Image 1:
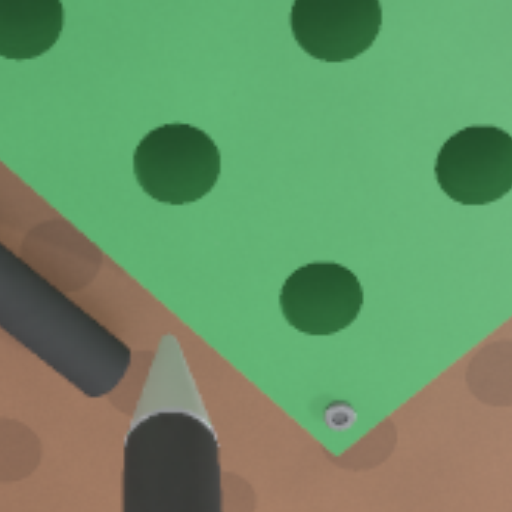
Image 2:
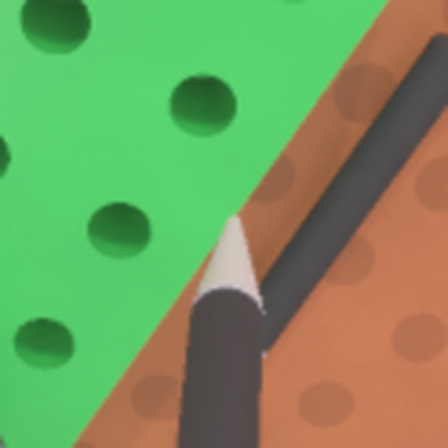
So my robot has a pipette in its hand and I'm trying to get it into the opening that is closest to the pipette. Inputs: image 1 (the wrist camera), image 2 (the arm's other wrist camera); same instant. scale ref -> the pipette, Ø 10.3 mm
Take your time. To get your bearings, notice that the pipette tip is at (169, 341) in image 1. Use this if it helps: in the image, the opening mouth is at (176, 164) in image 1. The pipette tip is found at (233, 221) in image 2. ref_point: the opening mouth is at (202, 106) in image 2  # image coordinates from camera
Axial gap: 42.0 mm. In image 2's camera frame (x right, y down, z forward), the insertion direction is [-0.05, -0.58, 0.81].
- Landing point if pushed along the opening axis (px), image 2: (225, 110)

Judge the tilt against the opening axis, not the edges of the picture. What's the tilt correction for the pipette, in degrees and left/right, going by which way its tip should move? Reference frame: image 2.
4° left

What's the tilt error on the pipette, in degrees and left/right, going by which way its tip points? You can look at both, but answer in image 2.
4° right

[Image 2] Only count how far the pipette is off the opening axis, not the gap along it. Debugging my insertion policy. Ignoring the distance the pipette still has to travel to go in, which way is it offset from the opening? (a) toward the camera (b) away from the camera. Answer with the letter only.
b
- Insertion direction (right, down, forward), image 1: [-0.05, -0.58, 0.81]
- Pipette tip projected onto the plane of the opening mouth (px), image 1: (165, 189)

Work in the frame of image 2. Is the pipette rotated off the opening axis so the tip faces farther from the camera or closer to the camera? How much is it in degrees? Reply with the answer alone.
1° closer

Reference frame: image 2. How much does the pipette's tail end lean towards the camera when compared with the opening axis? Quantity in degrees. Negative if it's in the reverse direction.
-1
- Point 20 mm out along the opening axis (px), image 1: (179, 230)

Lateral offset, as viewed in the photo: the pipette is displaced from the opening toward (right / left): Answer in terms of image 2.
Right

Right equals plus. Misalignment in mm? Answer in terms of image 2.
4 mm
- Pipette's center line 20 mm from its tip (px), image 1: (170, 420)
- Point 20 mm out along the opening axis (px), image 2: (204, 155)
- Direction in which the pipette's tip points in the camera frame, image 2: [0.02, -0.60, 0.80]
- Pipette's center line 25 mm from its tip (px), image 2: (227, 308)
